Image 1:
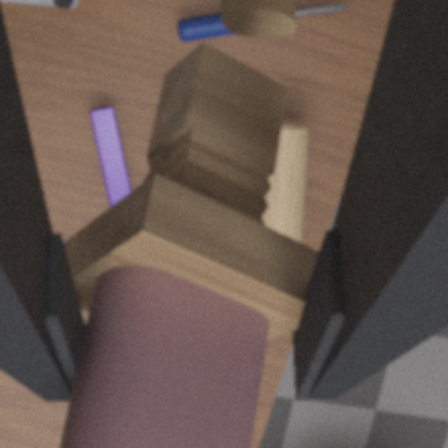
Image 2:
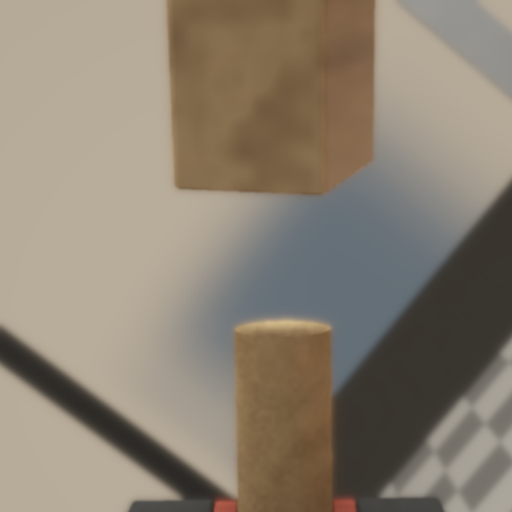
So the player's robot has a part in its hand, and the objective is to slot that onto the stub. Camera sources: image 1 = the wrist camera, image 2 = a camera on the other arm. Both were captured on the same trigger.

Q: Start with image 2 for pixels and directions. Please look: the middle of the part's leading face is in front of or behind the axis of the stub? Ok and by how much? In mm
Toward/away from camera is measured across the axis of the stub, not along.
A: In front, 7.2 mm

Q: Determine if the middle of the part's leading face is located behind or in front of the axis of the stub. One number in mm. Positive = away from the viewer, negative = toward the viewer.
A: -7.2

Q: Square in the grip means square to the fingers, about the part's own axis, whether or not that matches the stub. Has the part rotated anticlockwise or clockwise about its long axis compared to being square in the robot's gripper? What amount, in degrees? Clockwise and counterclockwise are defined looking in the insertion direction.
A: Clockwise, 32 degrees

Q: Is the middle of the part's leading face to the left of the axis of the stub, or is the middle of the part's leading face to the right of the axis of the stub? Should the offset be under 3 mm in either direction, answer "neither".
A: neither

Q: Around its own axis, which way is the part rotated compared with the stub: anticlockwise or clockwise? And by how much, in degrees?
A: Clockwise, 17 degrees

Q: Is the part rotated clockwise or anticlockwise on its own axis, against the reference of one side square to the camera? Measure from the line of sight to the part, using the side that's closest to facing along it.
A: Clockwise

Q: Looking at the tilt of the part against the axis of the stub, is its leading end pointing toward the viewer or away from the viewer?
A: Away

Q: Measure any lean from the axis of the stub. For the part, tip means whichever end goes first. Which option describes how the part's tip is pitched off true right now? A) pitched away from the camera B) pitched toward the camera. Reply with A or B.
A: A
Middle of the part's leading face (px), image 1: [225, 80]
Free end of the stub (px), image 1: [259, 23]
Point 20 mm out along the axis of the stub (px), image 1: [265, 110]
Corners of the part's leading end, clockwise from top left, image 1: [162, 75], [203, 40], [289, 87], [246, 117]
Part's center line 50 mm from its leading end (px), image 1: [179, 330]
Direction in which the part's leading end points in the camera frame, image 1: [0.17, -0.96, 0.24]
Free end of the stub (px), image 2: [282, 327]
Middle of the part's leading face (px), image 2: [279, 174]
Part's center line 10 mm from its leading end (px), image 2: [277, 61]
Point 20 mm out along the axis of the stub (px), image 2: [279, 121]
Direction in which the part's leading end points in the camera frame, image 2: [0.02, 0.95, 0.31]
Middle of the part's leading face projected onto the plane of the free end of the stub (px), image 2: [281, 336]
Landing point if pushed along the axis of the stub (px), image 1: [222, 17]
